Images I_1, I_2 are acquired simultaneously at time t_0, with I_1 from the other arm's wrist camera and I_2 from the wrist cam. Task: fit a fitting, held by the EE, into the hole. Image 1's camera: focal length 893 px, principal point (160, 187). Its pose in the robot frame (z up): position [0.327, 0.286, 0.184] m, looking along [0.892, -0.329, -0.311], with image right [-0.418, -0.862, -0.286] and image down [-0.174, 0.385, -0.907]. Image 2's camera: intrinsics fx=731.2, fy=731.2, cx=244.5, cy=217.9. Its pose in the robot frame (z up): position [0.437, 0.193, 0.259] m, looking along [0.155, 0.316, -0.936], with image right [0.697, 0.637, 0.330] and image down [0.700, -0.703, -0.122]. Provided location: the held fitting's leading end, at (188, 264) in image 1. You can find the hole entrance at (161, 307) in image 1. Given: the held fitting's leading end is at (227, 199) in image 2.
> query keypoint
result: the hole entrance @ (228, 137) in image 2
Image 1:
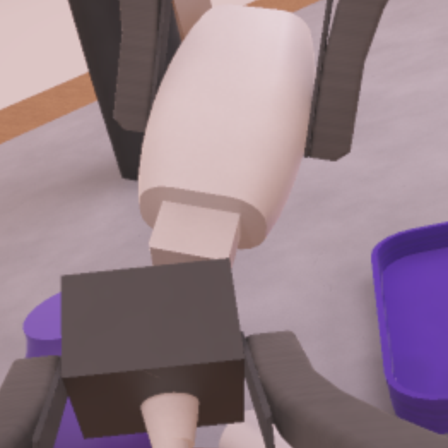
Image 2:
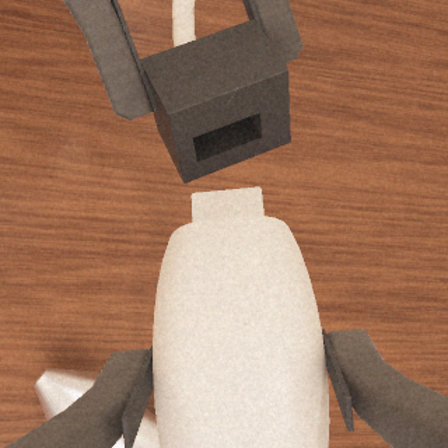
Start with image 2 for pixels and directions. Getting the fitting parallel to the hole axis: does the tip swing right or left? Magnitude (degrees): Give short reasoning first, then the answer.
Tip at (227, 199)
30 mm back along its center line: (237, 342)
If it were straight, that would be at (295, 325)
The difference has a component of 58.0 px left
At about 5.83 px/mm, that's 58.0 / 5.83 = 9.9 mm
Its tail end leans asin(9.9 / 30) = 19° that way, so its tip points right
So: Left, 19°
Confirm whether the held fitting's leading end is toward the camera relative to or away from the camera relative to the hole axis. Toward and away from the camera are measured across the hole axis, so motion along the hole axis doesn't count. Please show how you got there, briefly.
Image 2: tip at (227, 199), hole at (228, 137)
Image 1: tip at (188, 264), hole at (161, 307)
Let g be the gap along the axis, d the offset away from image 2's camera, and s the offset to the right in image 2
s ≈ -6.0 mm
In image 2 it looks 10.2 mm out along the axis: 0.78 g + 0.63 d + 0.02 s = 10.2
In image 1 it looks 6.5 mm out along the axis: 0.87 g - 0.49 d + 0.1 s = 6.5
Solving: g = 10.2 mm, d = 3.7 mm
So: Away
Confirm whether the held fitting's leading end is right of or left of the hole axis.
Left
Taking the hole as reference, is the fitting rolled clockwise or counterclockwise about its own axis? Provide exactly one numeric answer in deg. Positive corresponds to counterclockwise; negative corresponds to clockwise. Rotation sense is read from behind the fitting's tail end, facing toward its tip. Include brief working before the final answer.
Across its tip, its midline runs from (194, 202) to (260, 196)
Matched to the hole, that would run from (195, 202) to (260, 196)
So it's rolled about 0°
So: 0
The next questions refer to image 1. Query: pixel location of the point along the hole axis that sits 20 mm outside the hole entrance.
(151, 202)
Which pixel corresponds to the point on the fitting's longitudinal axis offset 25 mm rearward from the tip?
(221, 151)
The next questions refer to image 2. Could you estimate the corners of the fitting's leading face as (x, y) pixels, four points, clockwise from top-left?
(193, 193), (259, 186), (260, 205), (196, 211)
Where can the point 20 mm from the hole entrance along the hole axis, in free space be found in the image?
(271, 212)
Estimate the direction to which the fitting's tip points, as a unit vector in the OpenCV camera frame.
[-0.07, -0.83, 0.55]
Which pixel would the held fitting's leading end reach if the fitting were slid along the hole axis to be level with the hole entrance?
(207, 162)
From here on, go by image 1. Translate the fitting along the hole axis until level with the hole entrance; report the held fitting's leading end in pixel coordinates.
(194, 319)
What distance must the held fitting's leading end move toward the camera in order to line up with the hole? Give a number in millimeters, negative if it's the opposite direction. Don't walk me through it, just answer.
4.9
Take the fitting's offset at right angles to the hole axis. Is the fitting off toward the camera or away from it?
away
